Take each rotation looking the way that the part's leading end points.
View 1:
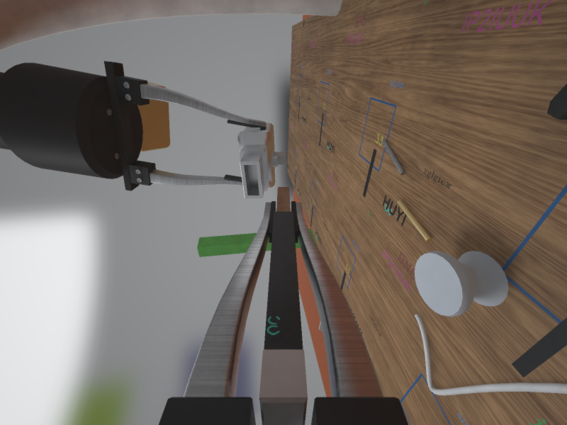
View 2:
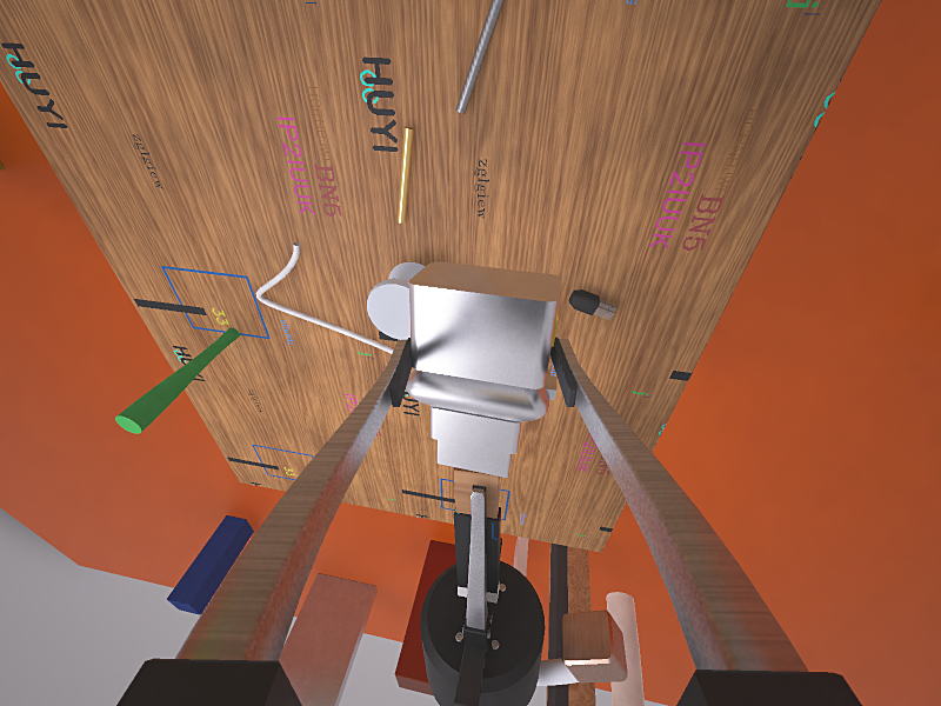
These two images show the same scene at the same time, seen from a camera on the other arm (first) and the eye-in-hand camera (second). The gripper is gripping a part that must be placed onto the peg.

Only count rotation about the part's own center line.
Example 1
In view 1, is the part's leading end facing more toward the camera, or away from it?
toward
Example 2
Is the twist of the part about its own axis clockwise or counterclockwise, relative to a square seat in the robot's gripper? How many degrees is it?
12 degrees clockwise
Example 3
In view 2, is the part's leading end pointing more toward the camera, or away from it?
away
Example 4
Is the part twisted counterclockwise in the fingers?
no
